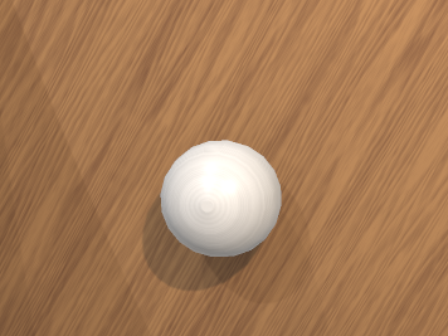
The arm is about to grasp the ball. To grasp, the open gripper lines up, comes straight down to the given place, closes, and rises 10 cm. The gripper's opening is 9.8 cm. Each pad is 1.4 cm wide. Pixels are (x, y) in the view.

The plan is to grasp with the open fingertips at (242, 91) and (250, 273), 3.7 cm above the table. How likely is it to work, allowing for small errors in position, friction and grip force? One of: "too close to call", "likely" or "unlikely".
too close to call
